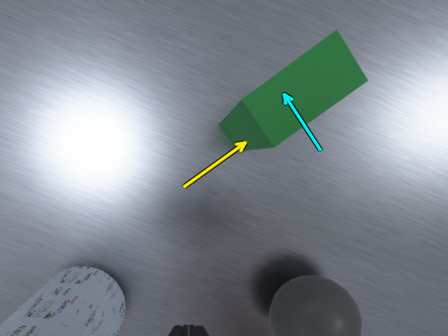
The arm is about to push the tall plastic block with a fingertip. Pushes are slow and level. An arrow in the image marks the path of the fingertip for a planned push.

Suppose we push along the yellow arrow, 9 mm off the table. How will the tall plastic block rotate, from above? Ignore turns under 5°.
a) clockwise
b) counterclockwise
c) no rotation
b
